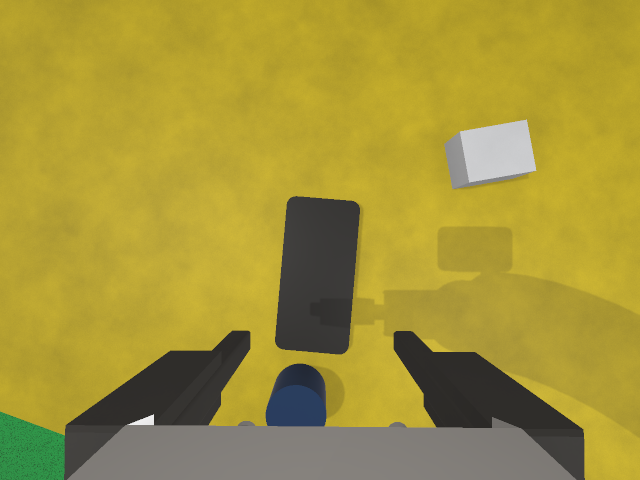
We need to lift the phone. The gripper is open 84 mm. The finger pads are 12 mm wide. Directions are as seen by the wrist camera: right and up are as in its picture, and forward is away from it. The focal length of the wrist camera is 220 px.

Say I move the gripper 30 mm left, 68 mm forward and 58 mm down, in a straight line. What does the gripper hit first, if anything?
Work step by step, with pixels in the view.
Path of the gripper's tip: (321, 341) to (288, 370)
Height above the table: 86 mm to 18 mm
Nothing is in the way.
Answer: Nothing

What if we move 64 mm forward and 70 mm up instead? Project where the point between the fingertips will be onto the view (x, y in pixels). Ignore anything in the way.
(321, 227)

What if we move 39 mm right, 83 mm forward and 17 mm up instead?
(361, 283)
